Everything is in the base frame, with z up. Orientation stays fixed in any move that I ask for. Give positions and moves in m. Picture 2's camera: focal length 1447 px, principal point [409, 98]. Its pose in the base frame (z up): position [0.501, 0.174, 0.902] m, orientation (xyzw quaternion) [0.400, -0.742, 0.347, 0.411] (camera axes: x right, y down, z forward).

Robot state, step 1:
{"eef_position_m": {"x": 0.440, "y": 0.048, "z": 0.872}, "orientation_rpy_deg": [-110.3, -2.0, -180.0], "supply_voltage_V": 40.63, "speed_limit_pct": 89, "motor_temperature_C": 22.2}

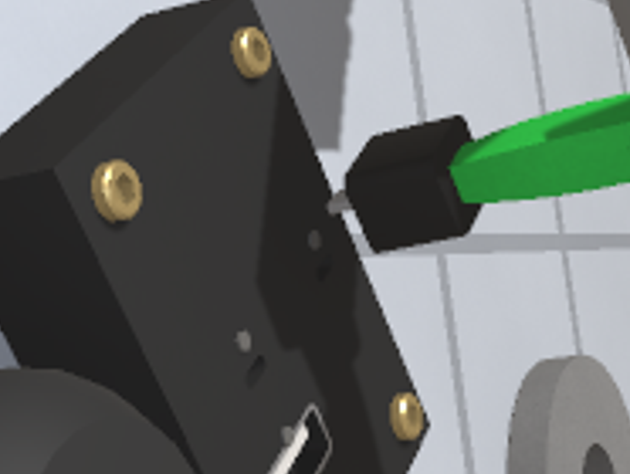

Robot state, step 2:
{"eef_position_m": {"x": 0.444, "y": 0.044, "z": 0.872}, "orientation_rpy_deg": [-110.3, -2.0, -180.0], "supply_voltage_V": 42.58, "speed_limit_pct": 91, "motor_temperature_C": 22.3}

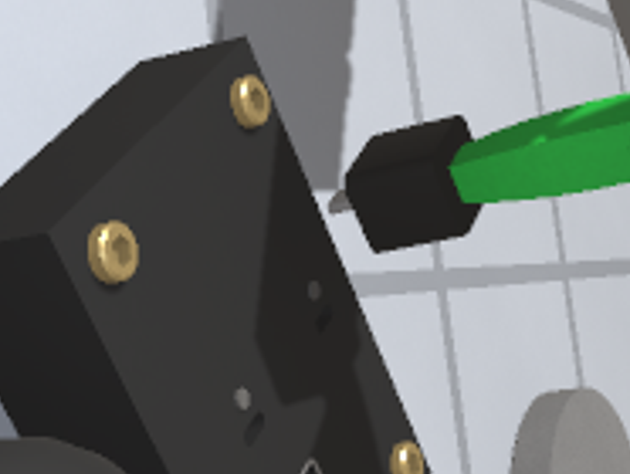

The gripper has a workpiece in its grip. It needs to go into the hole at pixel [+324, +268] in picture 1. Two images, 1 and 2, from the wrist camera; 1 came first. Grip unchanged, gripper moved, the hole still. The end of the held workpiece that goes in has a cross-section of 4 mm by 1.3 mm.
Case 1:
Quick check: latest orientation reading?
[-110.3, -2.0, -180.0]
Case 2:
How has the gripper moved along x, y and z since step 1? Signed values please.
{"x": 0.004, "y": -0.004, "z": 0.000}
